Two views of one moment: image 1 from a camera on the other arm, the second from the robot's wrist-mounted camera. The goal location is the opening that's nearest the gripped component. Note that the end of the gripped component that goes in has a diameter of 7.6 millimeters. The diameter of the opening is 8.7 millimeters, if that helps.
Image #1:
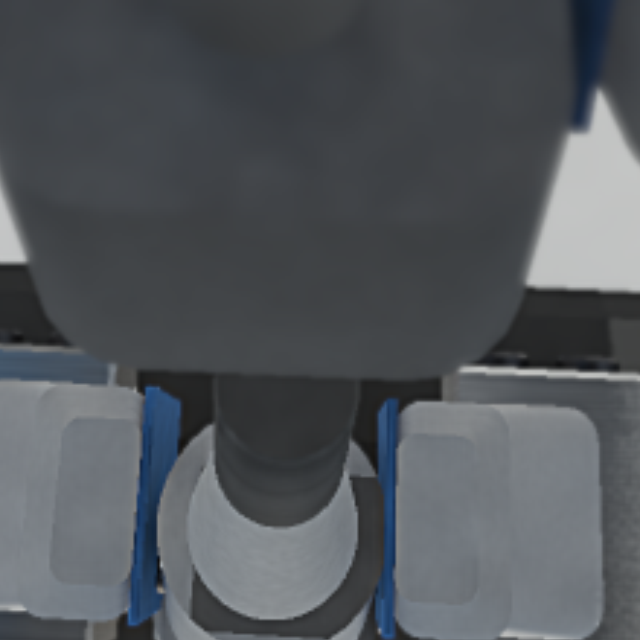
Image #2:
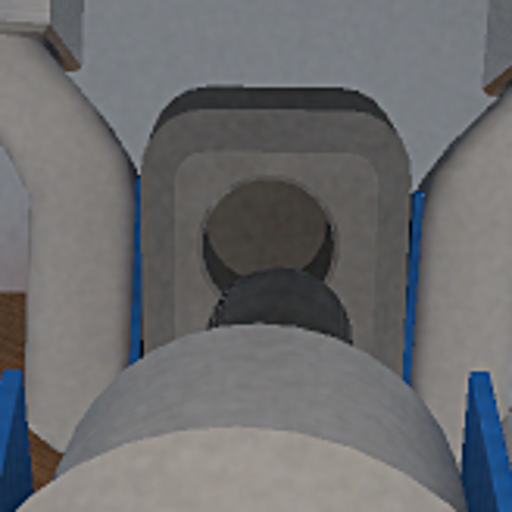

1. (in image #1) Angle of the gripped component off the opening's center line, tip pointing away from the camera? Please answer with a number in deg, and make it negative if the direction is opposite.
0
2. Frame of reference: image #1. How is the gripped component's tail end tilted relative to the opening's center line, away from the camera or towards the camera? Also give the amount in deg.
0 degrees
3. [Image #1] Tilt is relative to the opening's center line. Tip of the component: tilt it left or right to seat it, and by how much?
Left by 2°
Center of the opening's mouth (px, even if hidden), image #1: (272, 175)
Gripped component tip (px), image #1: (286, 384)
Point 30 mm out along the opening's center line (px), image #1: (282, 410)
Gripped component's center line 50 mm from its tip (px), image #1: (265, 592)
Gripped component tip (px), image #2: (279, 338)
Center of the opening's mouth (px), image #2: (268, 247)
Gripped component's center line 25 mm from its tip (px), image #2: (262, 493)
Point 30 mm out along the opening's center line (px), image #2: (274, 364)
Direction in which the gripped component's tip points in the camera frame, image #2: [0.04, -0.42, 0.90]
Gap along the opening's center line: 25.3 mm
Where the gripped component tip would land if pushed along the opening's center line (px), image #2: (272, 245)
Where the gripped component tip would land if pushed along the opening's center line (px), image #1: (279, 178)
